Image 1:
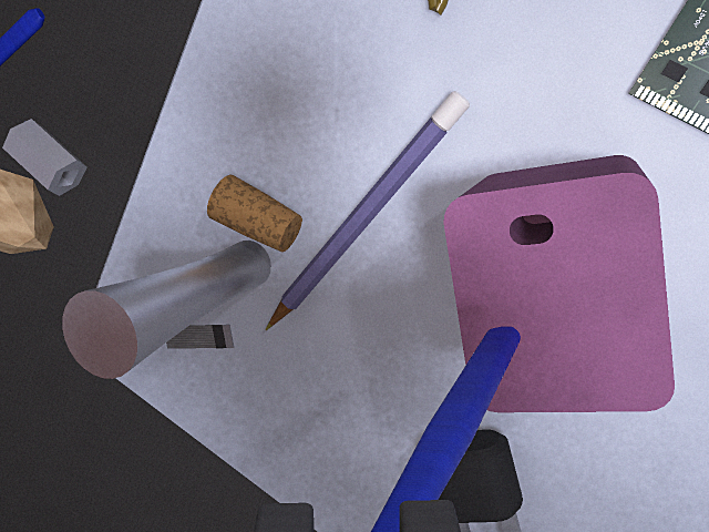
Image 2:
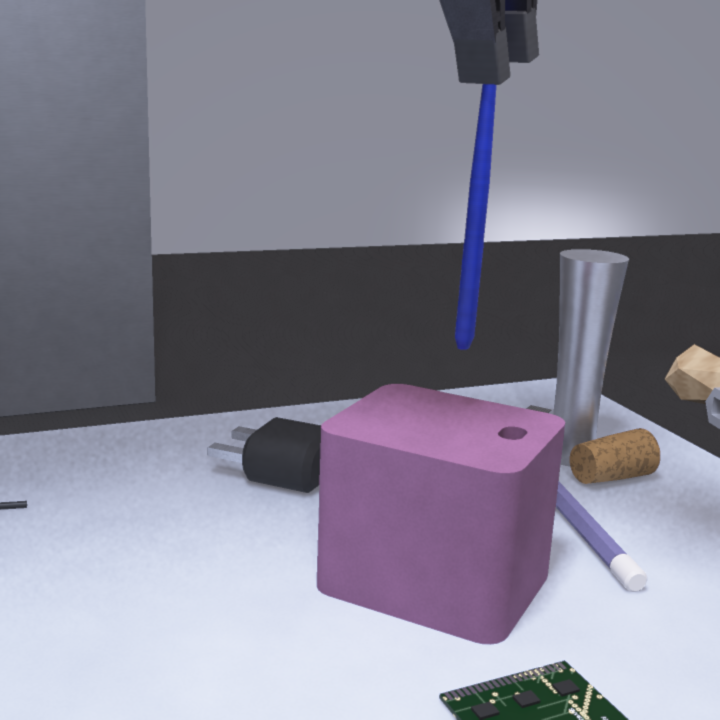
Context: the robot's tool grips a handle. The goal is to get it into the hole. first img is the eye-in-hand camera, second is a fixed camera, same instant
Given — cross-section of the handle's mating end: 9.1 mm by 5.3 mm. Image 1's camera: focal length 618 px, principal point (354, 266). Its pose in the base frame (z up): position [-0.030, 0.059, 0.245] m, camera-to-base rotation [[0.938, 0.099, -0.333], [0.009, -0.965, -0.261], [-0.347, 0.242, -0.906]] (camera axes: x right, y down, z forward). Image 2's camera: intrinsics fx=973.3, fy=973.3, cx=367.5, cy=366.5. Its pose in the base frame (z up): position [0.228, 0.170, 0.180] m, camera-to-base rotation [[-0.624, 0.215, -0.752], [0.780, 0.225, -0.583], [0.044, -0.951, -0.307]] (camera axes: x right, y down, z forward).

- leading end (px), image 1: (505, 332)
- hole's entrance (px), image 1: (531, 229)
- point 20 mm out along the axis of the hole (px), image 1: (524, 244)
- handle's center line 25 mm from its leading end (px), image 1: (485, 368)
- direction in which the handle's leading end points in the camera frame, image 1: [0.41, -0.25, 0.88]
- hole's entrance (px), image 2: (512, 433)
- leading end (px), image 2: (463, 347)
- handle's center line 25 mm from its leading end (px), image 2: (470, 276)
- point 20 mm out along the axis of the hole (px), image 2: (518, 376)
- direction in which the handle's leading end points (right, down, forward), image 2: [-0.07, 0.97, 0.25]
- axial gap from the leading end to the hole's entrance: 24.1 mm
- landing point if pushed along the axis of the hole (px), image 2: (458, 413)
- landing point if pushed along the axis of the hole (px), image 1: (515, 305)
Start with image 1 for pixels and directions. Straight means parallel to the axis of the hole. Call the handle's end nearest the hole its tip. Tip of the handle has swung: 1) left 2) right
2
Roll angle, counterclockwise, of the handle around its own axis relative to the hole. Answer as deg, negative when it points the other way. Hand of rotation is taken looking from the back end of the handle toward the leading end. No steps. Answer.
1
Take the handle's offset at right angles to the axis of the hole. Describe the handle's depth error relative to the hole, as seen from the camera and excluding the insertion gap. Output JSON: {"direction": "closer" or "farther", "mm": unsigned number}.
{"direction": "farther", "mm": 23.3}
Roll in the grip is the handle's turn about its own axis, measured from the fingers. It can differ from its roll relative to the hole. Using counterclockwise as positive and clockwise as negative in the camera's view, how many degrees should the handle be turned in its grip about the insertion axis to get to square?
-11°
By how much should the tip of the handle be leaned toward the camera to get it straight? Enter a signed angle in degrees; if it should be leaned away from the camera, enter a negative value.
-2°
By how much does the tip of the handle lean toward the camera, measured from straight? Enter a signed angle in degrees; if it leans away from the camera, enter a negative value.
2°
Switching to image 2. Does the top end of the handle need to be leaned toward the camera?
Yes
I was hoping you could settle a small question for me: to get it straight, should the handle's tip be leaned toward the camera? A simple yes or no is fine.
No
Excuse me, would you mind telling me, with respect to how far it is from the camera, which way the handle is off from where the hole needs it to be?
Too far from the camera
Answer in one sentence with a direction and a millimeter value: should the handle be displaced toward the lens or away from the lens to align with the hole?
It should be displaced 14.1 mm toward the lens.
